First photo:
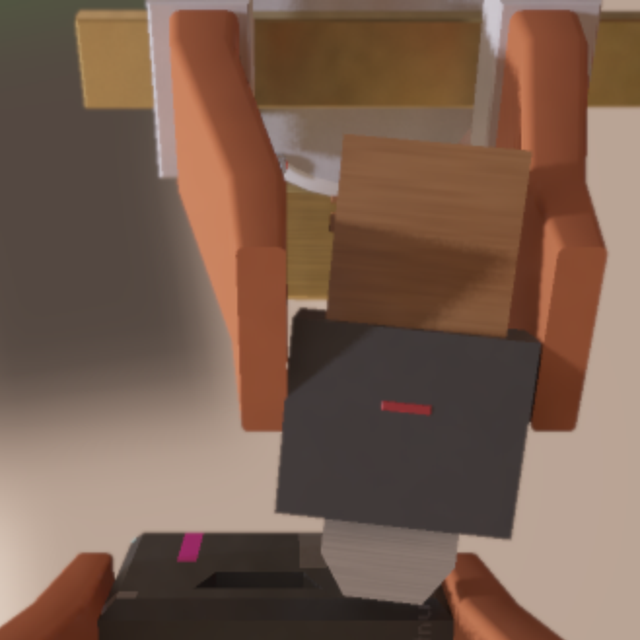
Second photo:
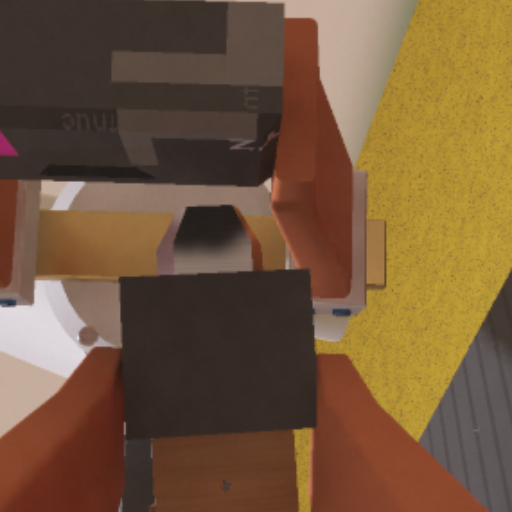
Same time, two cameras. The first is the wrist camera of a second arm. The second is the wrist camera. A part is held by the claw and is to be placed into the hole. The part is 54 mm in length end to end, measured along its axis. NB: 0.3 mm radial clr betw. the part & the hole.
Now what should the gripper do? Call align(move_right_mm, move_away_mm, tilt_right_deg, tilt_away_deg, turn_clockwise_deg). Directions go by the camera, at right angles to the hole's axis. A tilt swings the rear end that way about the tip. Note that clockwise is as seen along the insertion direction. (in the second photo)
align(-16.7, -10.0, -5, 0, -5)
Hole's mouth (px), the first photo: [258, 580]
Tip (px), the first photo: [382, 595]
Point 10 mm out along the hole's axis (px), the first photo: [258, 508]
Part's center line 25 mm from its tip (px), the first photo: [406, 398]
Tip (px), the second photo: [208, 208]
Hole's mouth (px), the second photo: [95, 171]
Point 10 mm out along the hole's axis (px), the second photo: [91, 241]
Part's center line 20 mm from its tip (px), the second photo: [216, 340]
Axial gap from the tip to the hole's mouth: 2.3 mm
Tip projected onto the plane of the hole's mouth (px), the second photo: [208, 192]
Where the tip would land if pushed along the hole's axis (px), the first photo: [382, 612]
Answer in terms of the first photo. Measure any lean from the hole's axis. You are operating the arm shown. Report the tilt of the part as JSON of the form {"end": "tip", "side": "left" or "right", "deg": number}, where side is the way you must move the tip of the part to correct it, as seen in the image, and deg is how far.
{"end": "tip", "side": "right", "deg": 5}
